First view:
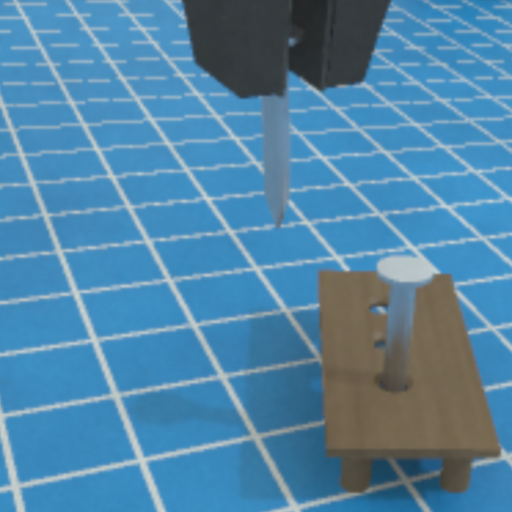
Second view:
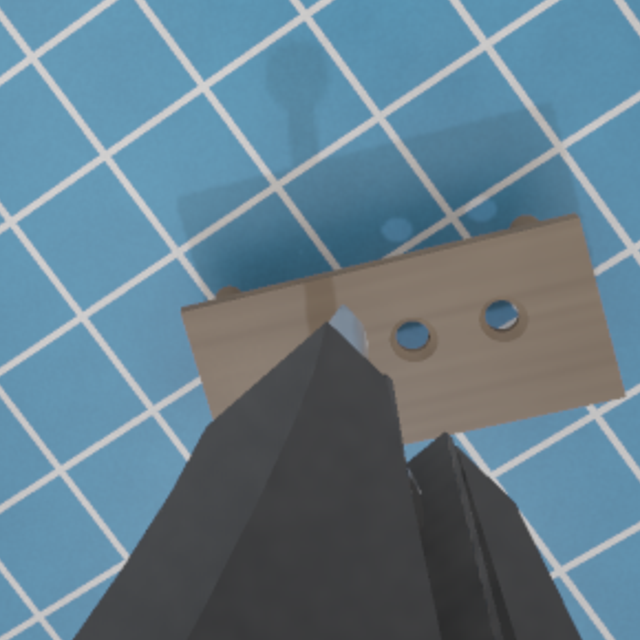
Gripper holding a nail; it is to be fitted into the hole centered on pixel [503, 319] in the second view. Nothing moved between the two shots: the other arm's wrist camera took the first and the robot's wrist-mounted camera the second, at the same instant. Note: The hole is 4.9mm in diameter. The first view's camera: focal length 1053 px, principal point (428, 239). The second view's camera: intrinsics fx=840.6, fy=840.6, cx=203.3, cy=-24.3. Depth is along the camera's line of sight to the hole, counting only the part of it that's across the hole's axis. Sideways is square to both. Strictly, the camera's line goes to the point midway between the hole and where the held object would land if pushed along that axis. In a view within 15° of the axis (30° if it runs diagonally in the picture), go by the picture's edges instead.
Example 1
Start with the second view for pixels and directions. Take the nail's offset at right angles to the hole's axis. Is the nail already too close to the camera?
Yes
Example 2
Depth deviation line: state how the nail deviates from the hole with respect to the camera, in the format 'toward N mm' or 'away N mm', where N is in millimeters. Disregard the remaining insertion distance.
toward 22.3 mm
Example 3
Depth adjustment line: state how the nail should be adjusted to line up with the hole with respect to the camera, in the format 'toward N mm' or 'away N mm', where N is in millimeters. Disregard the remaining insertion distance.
away 22.3 mm
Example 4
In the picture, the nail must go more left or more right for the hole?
More right
